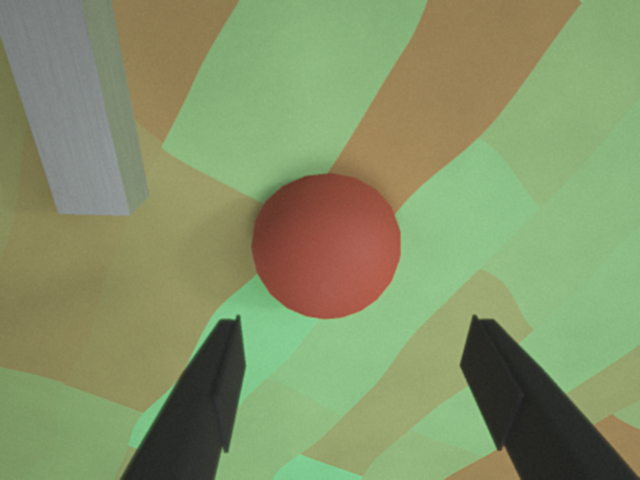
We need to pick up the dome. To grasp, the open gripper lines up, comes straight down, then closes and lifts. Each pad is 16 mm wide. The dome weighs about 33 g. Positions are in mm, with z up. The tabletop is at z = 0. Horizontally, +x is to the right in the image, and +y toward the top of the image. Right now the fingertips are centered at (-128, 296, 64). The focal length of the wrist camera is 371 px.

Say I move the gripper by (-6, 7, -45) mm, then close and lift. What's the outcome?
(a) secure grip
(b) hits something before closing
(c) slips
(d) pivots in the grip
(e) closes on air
c

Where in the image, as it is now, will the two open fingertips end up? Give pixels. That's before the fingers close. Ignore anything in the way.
(245, 229) and (403, 230)

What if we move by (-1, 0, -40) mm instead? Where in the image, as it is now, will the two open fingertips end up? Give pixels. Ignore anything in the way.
(259, 255) and (418, 255)

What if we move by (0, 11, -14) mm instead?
(248, 269) and (454, 270)

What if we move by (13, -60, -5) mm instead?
(303, 467) and (464, 466)

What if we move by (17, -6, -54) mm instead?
(314, 250) and (456, 250)
